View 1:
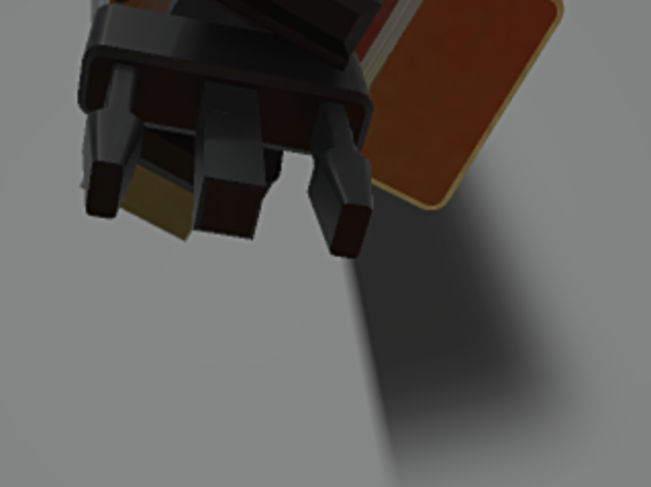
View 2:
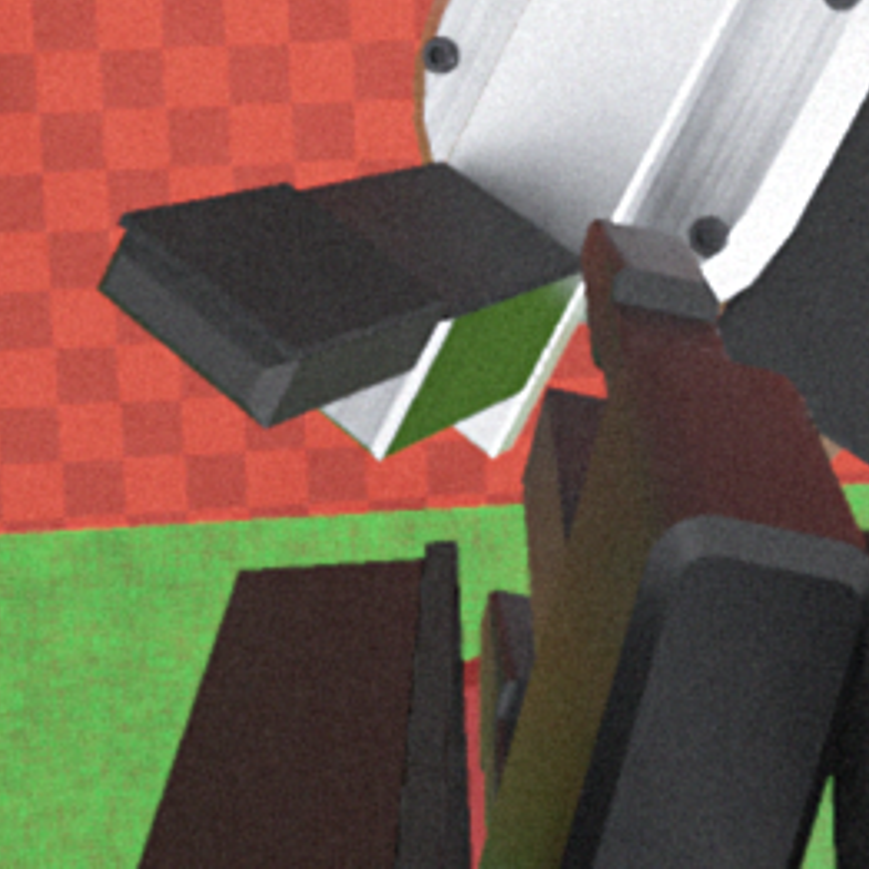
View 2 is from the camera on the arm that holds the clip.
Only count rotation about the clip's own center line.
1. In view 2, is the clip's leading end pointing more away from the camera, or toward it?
away
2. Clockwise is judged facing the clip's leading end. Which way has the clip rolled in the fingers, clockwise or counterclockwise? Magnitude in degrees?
counterclockwise, 17°
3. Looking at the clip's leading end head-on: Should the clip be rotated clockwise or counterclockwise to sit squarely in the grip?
clockwise
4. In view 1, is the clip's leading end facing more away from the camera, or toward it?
toward
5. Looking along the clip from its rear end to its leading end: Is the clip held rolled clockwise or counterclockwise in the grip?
clockwise
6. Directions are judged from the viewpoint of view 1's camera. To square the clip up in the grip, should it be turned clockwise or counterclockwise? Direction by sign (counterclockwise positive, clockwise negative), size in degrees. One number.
-17
